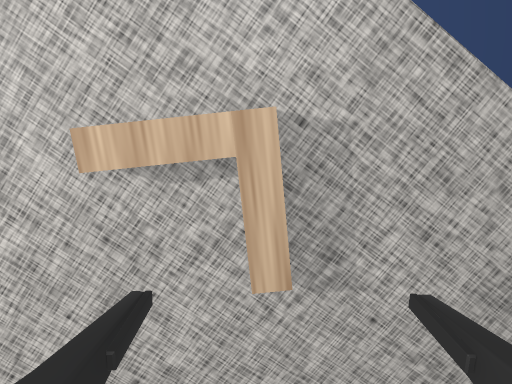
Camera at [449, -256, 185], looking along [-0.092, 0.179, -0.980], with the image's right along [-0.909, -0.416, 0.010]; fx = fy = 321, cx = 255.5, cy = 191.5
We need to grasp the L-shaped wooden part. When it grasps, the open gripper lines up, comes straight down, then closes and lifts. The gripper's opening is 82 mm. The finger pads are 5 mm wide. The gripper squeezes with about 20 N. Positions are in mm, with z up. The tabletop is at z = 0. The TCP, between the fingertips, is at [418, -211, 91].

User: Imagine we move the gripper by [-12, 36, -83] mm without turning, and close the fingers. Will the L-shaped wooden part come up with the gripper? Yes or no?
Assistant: No
